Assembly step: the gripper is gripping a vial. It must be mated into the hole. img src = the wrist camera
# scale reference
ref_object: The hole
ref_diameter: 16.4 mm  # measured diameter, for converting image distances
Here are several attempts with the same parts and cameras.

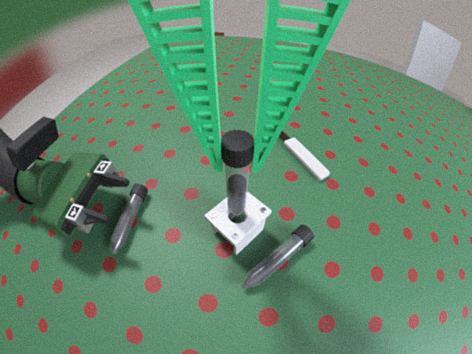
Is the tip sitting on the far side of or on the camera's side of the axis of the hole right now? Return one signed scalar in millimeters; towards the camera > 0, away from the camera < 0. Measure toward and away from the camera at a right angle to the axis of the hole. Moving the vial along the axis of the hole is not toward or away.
+0.1

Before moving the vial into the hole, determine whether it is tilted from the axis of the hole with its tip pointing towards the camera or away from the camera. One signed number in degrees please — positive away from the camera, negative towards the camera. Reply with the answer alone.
0

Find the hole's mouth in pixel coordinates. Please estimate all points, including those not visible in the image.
(236, 214)

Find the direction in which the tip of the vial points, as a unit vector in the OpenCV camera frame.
[0.00, 0.64, 0.77]

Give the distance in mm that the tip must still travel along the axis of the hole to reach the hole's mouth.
0.2 mm

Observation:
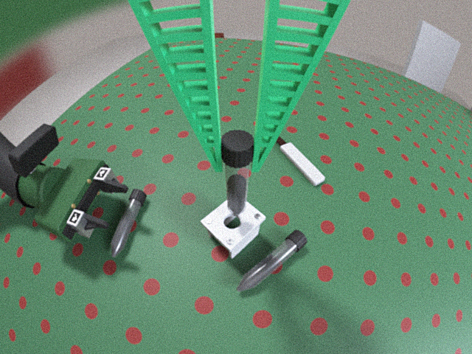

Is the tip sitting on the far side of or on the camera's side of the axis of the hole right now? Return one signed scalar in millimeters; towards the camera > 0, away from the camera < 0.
-1.3

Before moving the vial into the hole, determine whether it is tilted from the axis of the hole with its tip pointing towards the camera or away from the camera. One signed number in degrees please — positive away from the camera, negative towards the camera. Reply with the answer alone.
0

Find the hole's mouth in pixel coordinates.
(231, 220)

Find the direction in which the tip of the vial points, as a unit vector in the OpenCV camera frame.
[0.00, 0.64, 0.77]

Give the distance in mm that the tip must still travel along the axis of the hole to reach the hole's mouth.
8.9 mm

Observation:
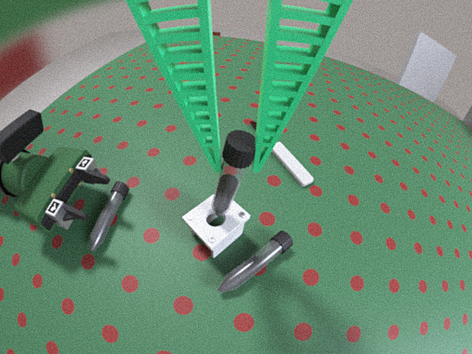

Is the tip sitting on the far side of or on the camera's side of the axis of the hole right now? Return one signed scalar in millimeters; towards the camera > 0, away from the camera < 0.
-3.1

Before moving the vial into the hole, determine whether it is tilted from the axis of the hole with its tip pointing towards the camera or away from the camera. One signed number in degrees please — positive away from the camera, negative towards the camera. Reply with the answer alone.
0

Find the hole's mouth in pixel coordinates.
(214, 217)

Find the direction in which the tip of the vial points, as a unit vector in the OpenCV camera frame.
[-0.23, 0.63, 0.74]

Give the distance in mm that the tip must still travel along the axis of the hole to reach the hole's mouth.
1.1 mm

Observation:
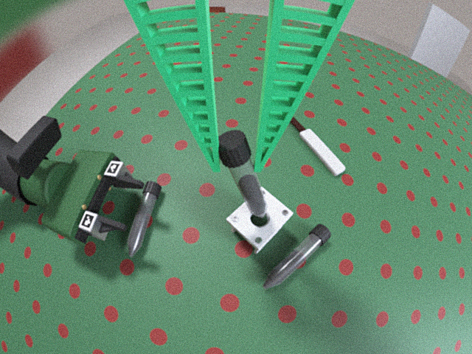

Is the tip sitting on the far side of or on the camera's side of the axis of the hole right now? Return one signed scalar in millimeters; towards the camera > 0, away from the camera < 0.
-1.0

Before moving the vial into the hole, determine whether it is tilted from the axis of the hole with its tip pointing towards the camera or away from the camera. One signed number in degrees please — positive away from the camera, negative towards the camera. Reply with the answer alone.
-4

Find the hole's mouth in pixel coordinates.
(259, 217)

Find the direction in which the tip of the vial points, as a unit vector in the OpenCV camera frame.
[0.31, 0.65, 0.70]

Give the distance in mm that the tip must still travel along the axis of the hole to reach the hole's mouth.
2.9 mm
